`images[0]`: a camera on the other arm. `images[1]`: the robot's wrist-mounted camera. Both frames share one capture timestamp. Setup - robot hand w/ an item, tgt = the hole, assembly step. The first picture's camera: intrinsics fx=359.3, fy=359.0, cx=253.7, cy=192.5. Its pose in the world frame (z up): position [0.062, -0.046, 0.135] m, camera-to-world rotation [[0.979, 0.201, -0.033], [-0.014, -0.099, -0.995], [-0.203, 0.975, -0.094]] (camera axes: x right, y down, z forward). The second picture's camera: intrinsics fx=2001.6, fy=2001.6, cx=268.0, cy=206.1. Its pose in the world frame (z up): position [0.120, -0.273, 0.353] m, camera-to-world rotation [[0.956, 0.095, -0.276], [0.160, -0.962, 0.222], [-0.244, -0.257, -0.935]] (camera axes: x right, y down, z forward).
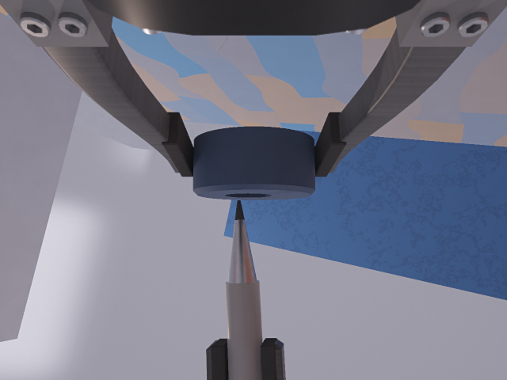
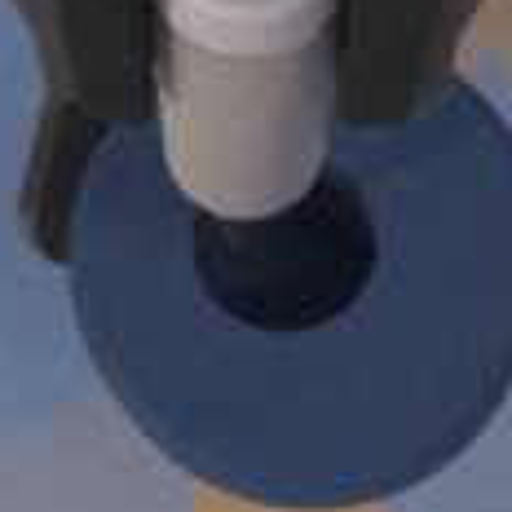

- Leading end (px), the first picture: x=238, y=200
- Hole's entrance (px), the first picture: x=248, y=195
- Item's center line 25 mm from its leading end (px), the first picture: x=241, y=251
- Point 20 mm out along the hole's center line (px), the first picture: x=248, y=236
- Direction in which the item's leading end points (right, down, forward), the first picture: [-0.05, -0.99, 0.16]
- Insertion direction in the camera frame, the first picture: [0.00, -1.00, 0.10]
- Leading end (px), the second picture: x=243, y=241
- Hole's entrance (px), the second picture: x=284, y=240
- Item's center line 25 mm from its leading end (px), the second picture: x=244, y=182
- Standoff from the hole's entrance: 2.2 mm
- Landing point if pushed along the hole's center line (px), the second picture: x=245, y=245
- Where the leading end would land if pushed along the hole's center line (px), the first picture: x=238, y=195
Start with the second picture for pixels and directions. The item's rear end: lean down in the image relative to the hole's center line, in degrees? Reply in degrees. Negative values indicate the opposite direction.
-3
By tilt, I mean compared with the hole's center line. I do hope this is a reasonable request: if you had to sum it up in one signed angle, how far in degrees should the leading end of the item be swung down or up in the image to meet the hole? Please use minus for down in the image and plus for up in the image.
+3°
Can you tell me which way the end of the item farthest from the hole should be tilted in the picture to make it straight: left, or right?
Left
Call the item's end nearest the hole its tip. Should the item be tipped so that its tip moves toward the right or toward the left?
Its tip should move toward the right.
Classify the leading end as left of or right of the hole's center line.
Left
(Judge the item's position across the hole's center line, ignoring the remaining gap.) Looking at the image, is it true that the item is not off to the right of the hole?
Yes
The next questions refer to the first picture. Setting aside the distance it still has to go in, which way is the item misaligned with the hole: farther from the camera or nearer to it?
Farther
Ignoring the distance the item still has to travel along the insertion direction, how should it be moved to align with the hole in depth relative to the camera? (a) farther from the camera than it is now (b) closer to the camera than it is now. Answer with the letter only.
b
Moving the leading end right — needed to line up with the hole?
Yes
